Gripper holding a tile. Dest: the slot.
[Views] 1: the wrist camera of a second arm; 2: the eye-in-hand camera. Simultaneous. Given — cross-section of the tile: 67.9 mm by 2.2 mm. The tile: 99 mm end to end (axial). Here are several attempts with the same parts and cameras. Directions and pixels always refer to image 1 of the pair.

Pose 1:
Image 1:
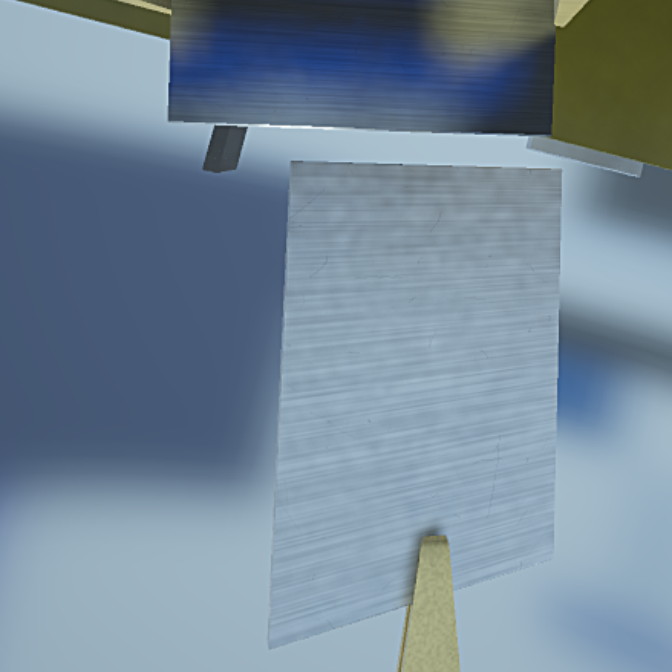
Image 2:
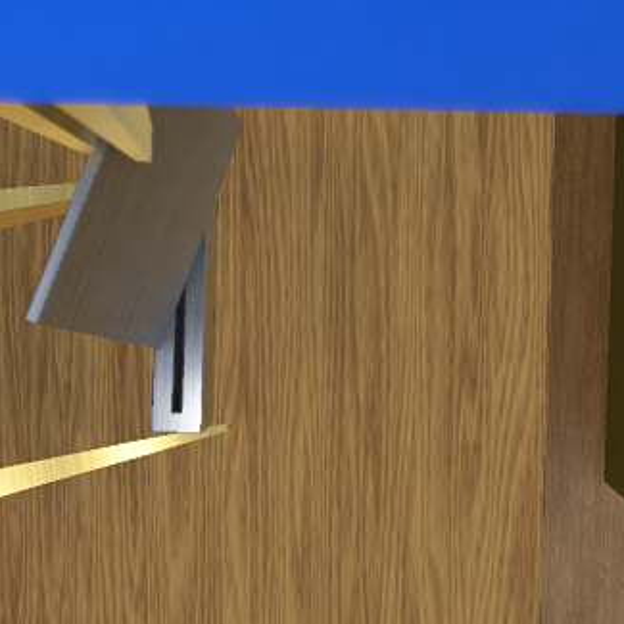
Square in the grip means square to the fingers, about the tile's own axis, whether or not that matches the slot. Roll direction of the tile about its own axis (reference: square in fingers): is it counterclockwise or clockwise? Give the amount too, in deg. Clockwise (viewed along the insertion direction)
clockwise, 18°
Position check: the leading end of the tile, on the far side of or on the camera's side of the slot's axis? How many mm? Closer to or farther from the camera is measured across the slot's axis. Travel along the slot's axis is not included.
far side, 5.8 mm
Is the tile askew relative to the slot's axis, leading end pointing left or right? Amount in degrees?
0°
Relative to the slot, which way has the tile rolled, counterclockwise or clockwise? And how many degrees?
clockwise, 18°
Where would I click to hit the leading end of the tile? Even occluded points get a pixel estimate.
[440, 165]
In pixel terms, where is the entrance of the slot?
[371, 130]
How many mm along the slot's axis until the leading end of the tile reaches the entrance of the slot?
7.9 mm

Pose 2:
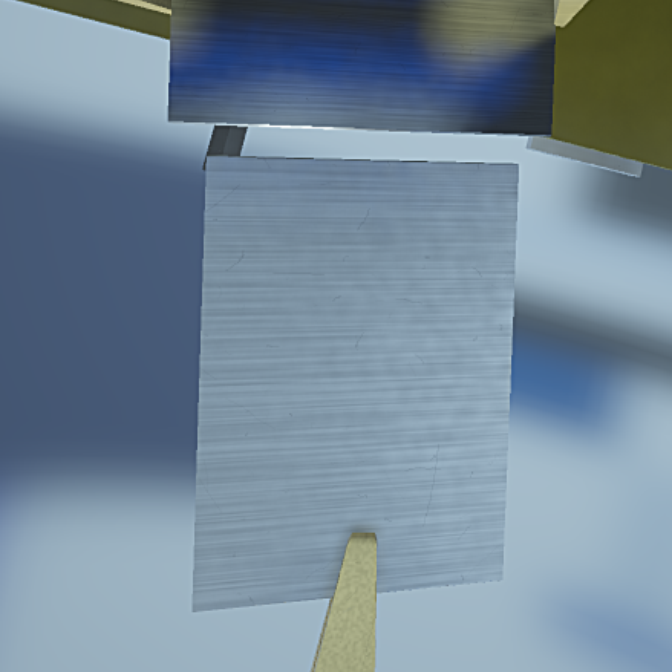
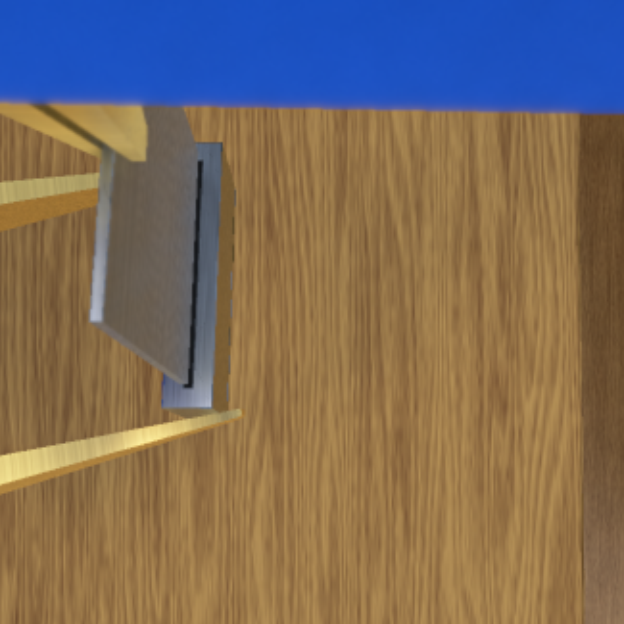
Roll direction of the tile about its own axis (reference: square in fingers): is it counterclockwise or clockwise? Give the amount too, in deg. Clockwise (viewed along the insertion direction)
0°
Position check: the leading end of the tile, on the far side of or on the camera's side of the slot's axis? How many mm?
0.0 mm
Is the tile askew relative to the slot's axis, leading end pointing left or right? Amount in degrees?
0°
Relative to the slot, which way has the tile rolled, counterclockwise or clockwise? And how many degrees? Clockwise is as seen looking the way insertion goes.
0°
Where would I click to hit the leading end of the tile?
[370, 159]
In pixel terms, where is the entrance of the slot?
[371, 130]
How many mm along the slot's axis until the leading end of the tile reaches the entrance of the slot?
6.7 mm

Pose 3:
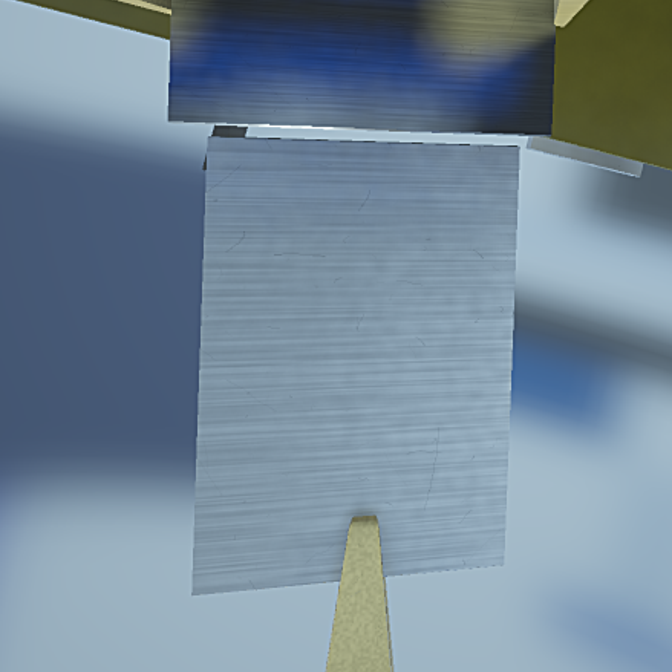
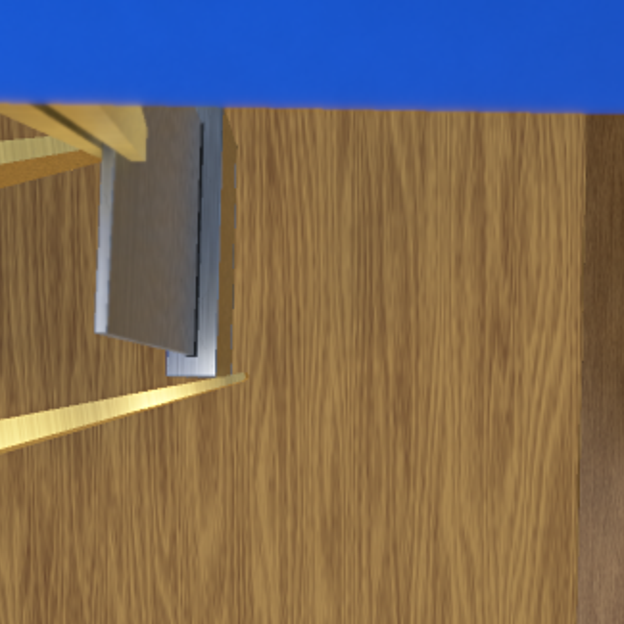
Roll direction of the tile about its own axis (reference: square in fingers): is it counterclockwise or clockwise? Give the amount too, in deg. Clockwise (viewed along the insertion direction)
0°
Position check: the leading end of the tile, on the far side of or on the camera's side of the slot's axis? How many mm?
0.0 mm
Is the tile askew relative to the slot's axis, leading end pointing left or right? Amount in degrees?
0°
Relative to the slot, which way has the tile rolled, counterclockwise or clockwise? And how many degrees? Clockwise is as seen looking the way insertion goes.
0°
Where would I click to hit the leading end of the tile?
[371, 141]
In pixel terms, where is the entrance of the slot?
[371, 130]
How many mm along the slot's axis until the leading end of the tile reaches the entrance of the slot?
2.5 mm
